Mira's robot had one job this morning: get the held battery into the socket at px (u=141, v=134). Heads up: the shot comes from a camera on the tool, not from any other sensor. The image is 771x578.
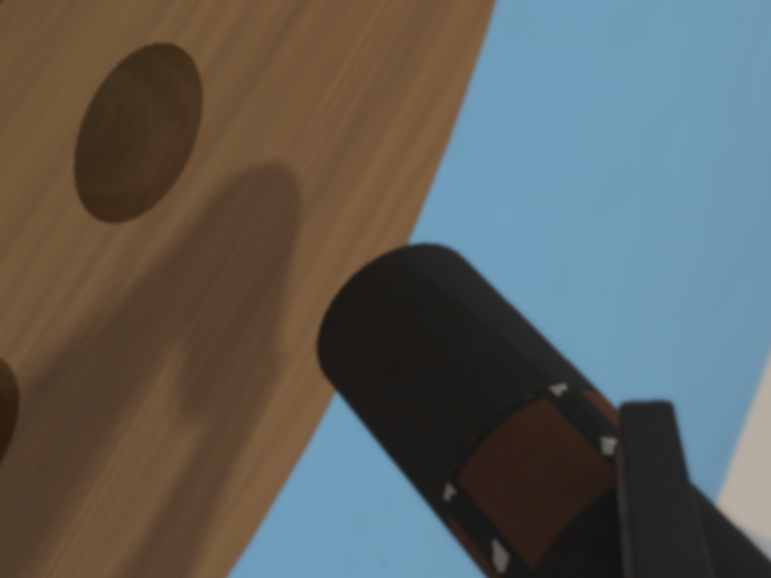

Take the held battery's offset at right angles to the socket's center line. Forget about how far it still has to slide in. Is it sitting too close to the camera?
No
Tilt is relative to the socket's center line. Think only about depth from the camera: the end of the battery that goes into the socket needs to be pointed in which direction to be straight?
Toward the camera
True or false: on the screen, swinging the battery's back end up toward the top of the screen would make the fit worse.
False
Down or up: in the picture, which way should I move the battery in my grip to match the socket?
up
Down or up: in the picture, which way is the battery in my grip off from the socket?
down
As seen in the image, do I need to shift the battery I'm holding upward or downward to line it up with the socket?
upward
